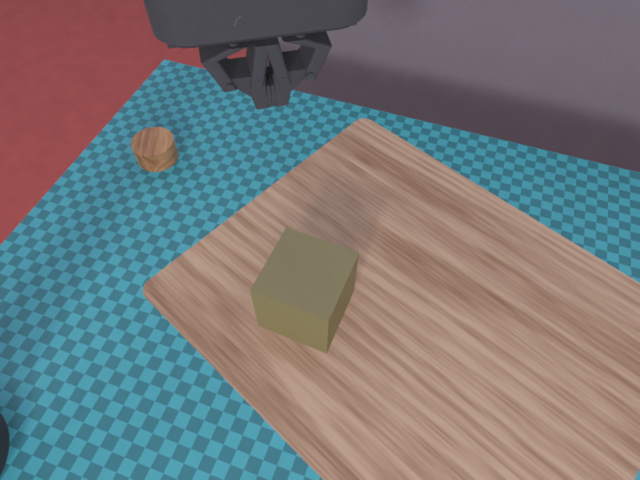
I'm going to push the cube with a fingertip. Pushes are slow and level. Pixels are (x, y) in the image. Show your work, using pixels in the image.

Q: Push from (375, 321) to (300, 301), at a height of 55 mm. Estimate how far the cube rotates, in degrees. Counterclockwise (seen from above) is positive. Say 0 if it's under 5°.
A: Center of mass: (306, 290)
Looking along the push, its line passes 22 mm left of the center of mass.
Pushing on the left turns it clockwise.
Answer: -39
